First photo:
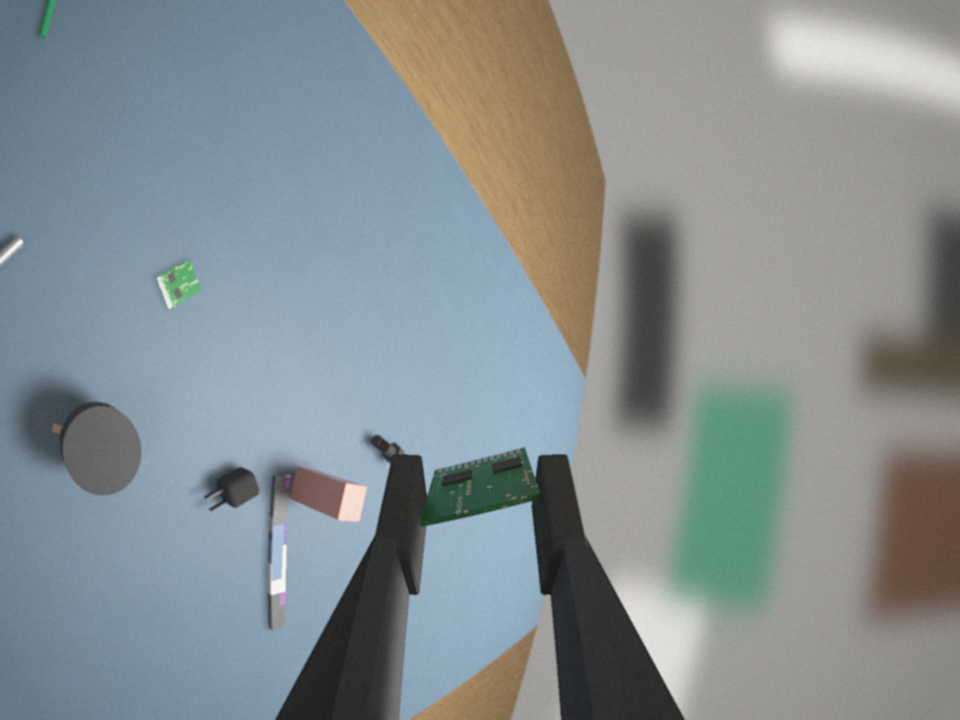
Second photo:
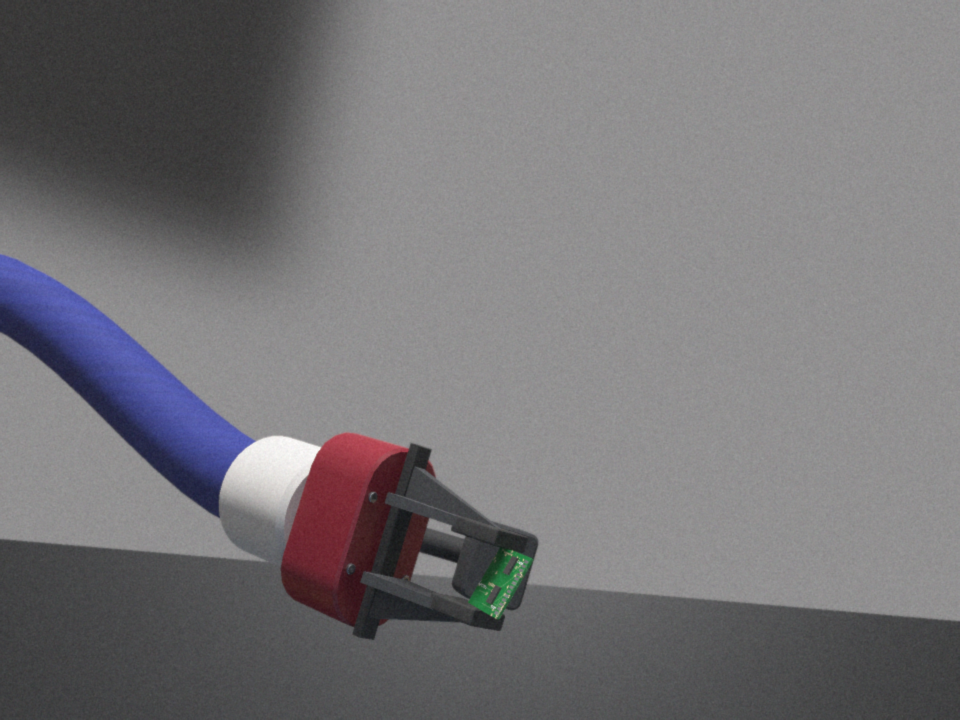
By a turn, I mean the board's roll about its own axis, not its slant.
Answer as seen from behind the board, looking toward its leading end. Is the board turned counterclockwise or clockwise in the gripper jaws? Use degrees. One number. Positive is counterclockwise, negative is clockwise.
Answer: 15
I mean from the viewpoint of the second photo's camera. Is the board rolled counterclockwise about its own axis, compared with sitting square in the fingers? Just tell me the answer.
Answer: no
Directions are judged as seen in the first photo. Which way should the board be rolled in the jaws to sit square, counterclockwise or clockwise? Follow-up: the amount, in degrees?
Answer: clockwise, 15°
